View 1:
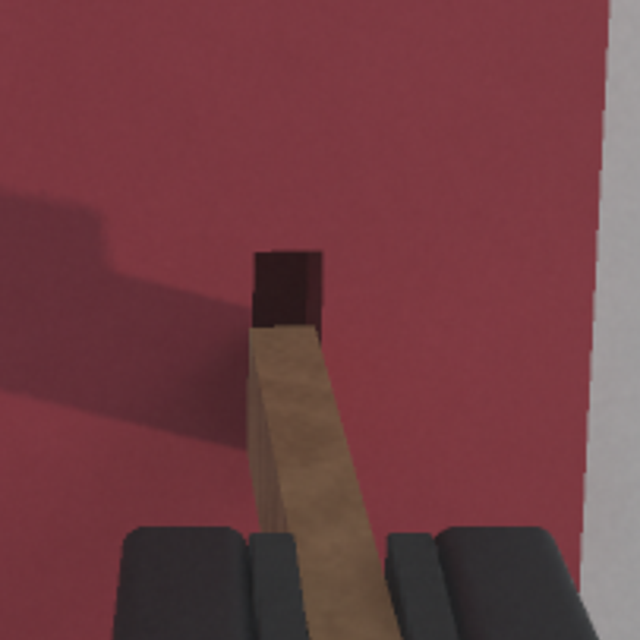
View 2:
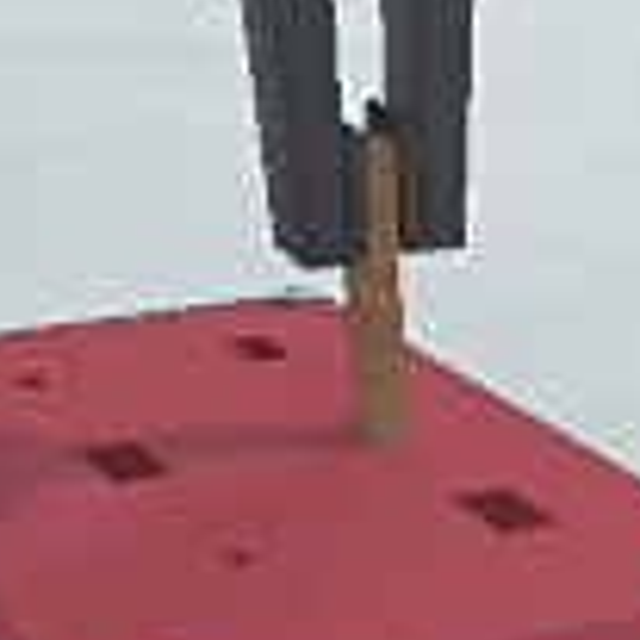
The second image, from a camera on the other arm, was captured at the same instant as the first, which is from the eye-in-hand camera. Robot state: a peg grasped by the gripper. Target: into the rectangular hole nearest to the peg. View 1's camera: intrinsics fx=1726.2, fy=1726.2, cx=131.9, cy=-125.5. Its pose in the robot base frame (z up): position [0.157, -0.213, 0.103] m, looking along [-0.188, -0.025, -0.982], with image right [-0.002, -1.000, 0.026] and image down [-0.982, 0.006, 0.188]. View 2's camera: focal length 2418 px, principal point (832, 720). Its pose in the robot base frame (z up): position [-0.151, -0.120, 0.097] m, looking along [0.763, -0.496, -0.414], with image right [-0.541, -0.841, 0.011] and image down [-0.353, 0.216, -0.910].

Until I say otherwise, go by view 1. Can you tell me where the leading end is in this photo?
(280, 390)
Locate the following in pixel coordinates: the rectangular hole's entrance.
(287, 317)
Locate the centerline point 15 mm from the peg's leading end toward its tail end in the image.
(313, 538)
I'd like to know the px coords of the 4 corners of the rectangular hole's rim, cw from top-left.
(253, 251), (323, 250), (320, 382), (251, 383)
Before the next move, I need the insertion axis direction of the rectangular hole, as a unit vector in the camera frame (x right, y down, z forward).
[-0.03, -0.19, 0.98]
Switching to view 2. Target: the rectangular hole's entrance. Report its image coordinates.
(369, 421)
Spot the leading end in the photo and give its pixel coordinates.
(381, 429)
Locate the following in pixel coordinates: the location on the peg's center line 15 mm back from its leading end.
(373, 305)
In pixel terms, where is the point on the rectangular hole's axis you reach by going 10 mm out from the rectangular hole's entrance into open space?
(363, 339)
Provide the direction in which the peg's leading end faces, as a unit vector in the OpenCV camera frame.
[-0.02, 0.90, 0.43]
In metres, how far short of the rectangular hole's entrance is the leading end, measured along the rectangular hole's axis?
0.0002 m
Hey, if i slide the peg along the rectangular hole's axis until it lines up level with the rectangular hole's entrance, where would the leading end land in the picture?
(381, 431)
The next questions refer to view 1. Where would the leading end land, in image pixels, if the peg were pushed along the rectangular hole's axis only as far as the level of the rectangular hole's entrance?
(280, 388)
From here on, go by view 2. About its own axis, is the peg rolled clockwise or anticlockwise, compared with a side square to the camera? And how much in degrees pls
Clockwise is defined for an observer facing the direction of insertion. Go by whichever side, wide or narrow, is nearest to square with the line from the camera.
Unclear from this view: somewhere between 1 degree clockwise and 41 degrees anticlockwise. I'd look again from closer, or from another side.
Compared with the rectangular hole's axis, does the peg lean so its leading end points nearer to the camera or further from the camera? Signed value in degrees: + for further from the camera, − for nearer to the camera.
1
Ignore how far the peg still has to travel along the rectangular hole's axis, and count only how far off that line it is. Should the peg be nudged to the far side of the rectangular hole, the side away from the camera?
Yes
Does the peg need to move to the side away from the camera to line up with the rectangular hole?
Yes
